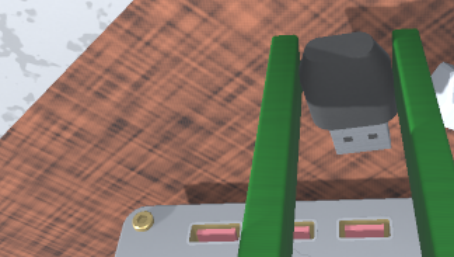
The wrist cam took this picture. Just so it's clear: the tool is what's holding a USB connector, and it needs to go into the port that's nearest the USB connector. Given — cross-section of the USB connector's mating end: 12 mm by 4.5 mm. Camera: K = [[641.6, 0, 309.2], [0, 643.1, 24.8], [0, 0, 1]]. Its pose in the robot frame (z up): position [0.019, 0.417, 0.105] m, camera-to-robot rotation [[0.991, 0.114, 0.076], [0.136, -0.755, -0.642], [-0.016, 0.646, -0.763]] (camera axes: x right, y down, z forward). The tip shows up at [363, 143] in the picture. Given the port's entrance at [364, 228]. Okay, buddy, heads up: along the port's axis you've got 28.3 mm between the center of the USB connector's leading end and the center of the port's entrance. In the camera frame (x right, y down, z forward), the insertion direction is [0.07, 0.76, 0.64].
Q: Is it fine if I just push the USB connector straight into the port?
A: Not yet. Swing the USB connector's tail end 7 deg right and 7 deg to the far side, pivoting on its tip. Move the USB connector 3 mm to the near side. Then slide it straight in.
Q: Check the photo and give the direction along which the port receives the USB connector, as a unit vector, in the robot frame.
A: [0.21, -0.98, 0.00]
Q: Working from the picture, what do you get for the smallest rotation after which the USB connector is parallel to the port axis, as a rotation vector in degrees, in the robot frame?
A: [-7, -1, -7]
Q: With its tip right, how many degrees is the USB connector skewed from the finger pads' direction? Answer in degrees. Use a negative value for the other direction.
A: 7
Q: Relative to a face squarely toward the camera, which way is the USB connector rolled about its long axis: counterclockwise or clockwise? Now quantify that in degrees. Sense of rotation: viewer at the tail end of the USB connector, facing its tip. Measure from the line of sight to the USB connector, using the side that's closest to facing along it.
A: Clockwise, 9 deg
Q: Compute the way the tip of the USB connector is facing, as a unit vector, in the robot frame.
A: [0.33, -0.94, -0.12]
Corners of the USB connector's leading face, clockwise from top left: [336, 137], [389, 131], [391, 148], [337, 155]
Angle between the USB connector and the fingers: 71 deg
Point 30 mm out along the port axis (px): [361, 150]
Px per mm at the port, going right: 4.1
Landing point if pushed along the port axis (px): [365, 216]
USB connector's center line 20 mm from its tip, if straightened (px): [361, 78]
